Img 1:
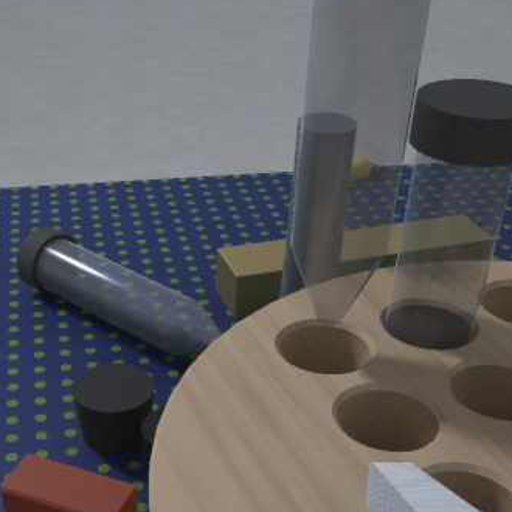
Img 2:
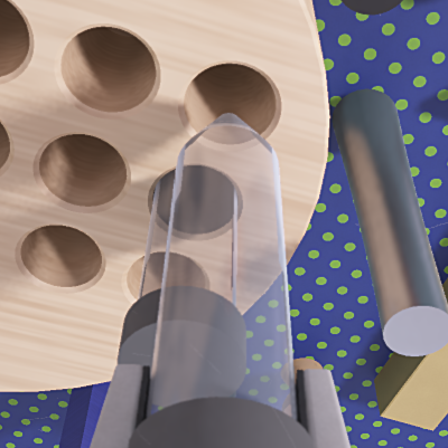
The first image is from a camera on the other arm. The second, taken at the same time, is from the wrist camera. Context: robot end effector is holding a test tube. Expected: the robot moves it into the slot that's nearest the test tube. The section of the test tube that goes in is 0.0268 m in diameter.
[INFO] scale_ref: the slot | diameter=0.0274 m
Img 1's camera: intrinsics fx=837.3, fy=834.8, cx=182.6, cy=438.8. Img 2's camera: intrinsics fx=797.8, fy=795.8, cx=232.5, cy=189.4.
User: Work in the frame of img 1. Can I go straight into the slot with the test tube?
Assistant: Yes. It's lined up and straight, so guide it straight in.
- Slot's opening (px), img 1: (325, 345)
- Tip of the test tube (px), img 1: (328, 319)
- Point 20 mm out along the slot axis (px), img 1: (332, 287)
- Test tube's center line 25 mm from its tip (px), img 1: (339, 242)
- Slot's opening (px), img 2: (229, 107)
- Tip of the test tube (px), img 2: (228, 123)
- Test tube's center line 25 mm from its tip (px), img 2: (227, 172)
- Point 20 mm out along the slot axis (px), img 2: (228, 143)
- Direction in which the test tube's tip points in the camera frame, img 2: [0.01, -0.57, 0.82]
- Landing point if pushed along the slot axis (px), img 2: (229, 107)
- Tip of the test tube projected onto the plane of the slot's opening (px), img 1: (325, 345)
